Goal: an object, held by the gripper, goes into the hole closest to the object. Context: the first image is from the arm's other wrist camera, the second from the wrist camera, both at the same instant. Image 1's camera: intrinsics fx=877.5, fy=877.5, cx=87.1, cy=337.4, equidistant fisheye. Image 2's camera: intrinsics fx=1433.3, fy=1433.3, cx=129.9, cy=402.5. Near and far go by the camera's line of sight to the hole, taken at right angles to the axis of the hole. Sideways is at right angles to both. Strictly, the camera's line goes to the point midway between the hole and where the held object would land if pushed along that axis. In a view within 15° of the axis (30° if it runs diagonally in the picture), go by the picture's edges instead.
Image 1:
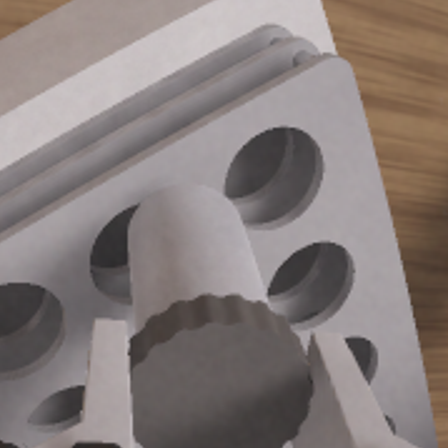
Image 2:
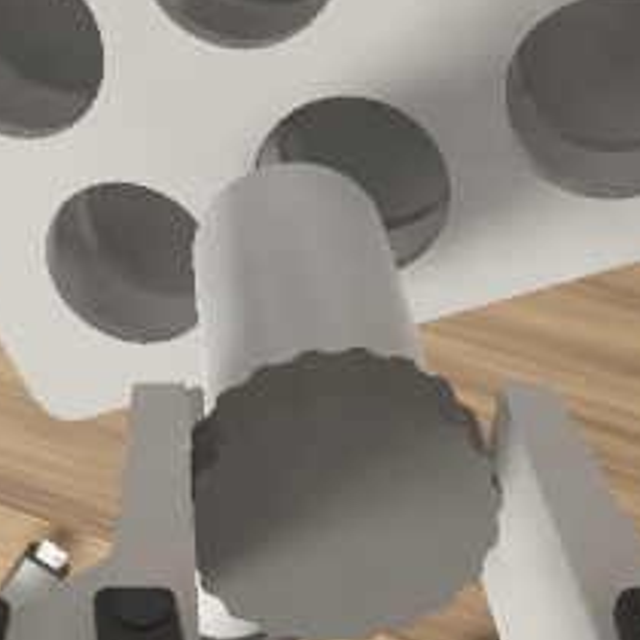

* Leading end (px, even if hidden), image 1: (185, 234)
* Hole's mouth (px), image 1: (145, 255)
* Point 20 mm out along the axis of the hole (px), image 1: (178, 297)
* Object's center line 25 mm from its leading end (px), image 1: (196, 290)
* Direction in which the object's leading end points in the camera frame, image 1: [0.00, -0.56, 0.83]
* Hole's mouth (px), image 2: (349, 190)
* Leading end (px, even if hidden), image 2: (288, 247)
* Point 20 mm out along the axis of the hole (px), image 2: (320, 256)
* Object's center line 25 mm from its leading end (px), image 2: (306, 340)
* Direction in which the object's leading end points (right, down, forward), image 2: [0.00, -0.56, 0.83]
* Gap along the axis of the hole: 0.0053 m
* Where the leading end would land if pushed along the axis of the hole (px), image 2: (296, 230)
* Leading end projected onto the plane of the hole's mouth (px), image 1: (176, 224)
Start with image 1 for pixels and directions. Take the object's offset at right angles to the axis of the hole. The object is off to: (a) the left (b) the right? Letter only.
b
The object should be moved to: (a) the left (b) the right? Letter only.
a
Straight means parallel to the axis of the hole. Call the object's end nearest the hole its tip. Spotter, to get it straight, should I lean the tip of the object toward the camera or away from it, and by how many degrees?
Toward the camera, 12°
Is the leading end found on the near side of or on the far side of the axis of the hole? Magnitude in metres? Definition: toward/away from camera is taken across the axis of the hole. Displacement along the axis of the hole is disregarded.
Near side, 0.0010 m
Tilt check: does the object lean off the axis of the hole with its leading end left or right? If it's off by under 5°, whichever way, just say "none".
Right
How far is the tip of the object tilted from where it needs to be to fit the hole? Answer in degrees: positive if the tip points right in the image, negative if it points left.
+14°
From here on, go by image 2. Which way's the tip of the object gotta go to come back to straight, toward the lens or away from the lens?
Toward
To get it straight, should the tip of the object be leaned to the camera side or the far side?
Lean it 7° to the camera side.
